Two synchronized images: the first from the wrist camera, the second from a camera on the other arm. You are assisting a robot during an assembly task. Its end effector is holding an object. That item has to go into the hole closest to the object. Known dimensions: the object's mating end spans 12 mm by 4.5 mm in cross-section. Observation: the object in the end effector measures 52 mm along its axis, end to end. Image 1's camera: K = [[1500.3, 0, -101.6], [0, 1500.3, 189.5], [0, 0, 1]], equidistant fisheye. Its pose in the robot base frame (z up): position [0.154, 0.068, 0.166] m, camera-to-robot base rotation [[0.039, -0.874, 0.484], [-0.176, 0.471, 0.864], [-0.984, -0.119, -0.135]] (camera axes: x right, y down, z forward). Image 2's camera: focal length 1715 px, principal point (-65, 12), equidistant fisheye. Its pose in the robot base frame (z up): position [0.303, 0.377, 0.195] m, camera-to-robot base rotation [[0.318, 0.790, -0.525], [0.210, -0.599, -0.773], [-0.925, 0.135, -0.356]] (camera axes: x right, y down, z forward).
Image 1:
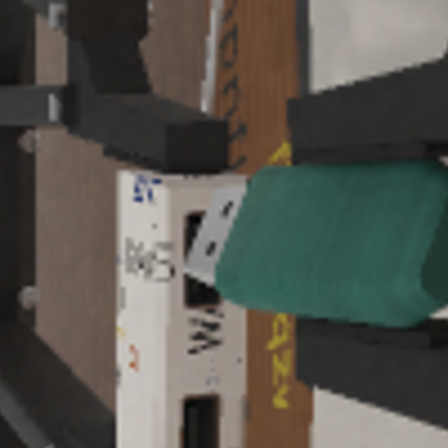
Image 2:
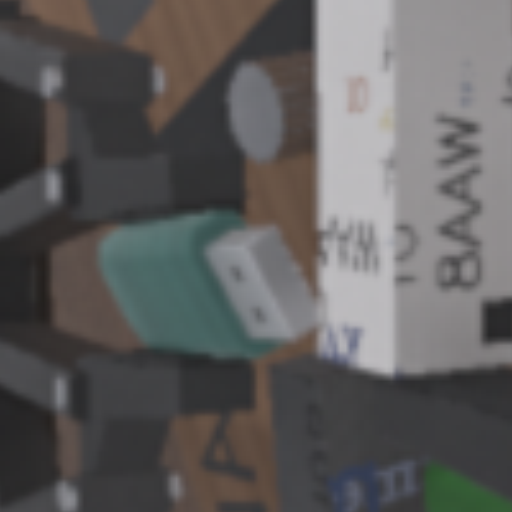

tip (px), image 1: (212, 235)
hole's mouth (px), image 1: (203, 260)
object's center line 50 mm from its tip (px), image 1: (442, 243)
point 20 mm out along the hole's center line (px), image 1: (266, 281)
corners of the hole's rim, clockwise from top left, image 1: (186, 215), (220, 213), (219, 304), (186, 306)
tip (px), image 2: (284, 283)
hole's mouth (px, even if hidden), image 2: (370, 242)
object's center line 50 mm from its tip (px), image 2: (137, 287)
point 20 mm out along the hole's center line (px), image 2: (282, 231)
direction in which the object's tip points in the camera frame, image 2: [0.21, -0.16, -0.97]
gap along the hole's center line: 11.9 mm
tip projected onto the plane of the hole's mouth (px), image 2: (337, 292)
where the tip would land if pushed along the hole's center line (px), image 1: (177, 225)

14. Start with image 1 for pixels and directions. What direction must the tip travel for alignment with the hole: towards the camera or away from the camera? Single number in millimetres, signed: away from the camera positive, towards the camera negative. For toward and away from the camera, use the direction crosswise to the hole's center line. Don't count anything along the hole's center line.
5.3

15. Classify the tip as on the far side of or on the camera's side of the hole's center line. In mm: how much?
camera's side, 5.3 mm

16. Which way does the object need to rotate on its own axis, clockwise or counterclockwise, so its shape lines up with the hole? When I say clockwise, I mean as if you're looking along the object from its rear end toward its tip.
counterclockwise

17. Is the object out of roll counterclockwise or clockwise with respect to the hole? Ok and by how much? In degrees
clockwise, 27.1 degrees

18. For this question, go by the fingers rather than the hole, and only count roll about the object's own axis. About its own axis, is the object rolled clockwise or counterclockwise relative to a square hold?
clockwise

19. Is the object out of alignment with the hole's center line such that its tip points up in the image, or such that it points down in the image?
down

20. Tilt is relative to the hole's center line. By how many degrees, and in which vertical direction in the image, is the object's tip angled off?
6.7° down
